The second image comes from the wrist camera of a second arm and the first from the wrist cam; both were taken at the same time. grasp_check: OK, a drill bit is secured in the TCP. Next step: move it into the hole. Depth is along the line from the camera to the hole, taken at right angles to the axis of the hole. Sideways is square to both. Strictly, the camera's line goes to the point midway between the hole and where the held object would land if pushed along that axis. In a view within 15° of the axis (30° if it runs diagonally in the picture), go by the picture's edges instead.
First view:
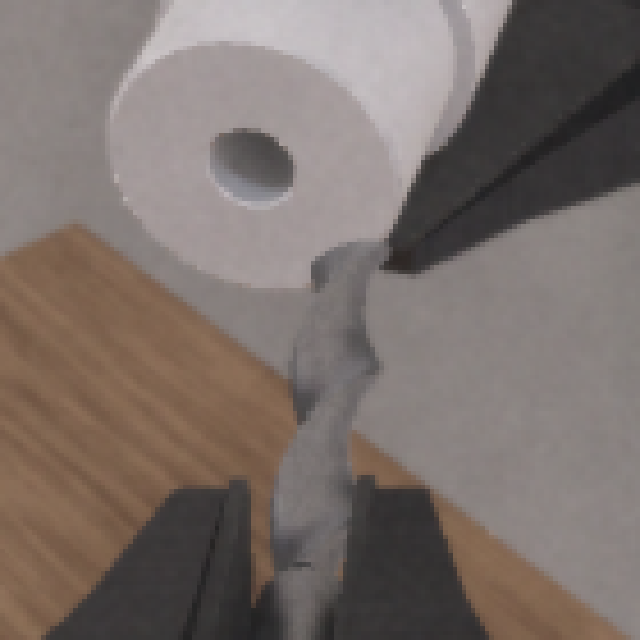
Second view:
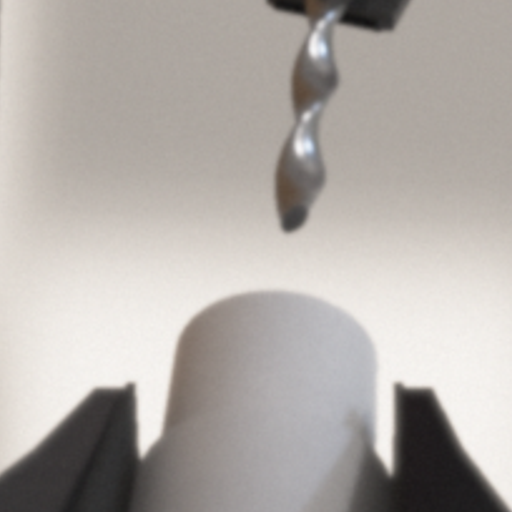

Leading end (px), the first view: (350, 259)
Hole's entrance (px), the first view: (251, 168)
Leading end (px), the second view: (294, 219)
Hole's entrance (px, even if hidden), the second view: (276, 358)
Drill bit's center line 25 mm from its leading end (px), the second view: (323, 30)
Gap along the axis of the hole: 9.6 mm
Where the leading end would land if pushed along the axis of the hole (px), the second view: (288, 291)
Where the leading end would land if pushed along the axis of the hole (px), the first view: (390, 168)
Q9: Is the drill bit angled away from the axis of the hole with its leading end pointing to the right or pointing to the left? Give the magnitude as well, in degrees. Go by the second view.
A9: Left, 3°
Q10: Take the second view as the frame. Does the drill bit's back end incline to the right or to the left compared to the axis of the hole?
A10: Right
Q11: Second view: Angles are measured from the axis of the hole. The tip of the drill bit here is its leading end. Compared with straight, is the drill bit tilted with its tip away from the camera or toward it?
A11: It's tilted with its tip away from the camera.
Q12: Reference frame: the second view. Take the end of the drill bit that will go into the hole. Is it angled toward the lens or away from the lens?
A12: Away from the lens
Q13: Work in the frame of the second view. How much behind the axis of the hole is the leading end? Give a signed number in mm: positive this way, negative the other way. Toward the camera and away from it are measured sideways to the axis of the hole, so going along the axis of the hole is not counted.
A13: -9.1
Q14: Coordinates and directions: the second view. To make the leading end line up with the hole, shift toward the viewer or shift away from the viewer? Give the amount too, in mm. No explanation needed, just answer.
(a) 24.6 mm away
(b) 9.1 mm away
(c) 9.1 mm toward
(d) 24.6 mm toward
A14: b
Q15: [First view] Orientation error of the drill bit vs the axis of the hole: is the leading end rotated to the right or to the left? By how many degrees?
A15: Left, 9°
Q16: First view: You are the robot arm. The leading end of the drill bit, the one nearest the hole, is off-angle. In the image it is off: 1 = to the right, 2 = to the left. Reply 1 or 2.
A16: 2
